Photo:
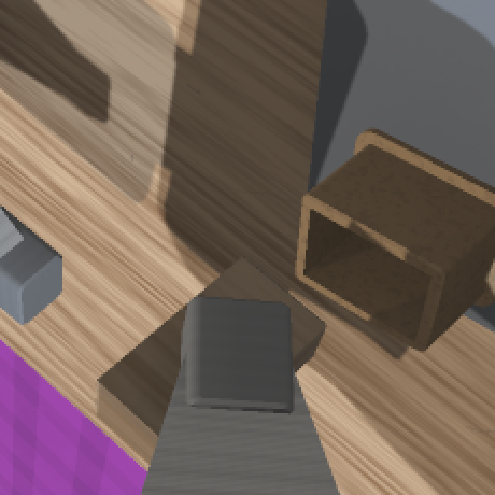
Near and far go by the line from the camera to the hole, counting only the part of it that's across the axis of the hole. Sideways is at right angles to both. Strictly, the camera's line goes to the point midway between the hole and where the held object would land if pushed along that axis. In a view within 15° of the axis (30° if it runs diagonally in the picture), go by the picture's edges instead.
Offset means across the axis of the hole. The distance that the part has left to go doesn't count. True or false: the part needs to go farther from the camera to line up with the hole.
True
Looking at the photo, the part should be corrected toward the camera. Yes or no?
No
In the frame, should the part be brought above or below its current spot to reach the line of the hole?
Below
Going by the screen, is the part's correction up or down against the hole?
The correction is down on the screen.
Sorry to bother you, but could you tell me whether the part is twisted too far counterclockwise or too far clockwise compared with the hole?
Clockwise
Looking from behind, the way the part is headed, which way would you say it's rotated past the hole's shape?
Clockwise.
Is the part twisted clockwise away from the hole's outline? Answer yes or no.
Yes
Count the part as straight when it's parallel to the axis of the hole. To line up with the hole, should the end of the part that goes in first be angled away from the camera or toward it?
away
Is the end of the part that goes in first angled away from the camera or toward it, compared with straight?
toward
